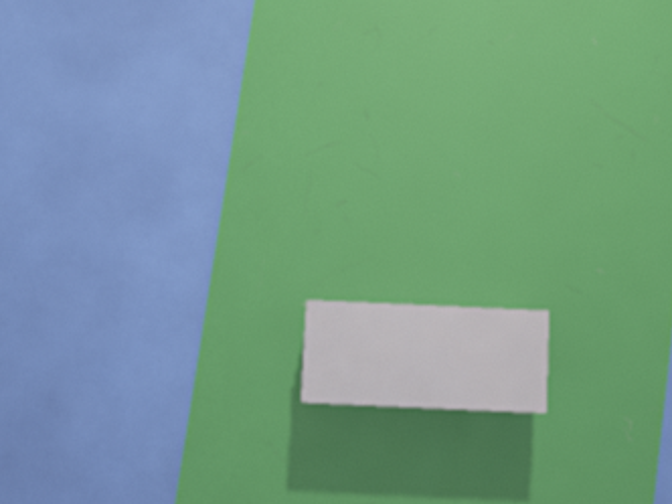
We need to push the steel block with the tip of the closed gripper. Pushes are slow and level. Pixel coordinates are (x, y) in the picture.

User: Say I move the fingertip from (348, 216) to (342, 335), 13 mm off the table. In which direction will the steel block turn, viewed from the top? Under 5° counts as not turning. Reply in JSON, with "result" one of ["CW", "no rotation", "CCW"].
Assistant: {"result": "CCW"}
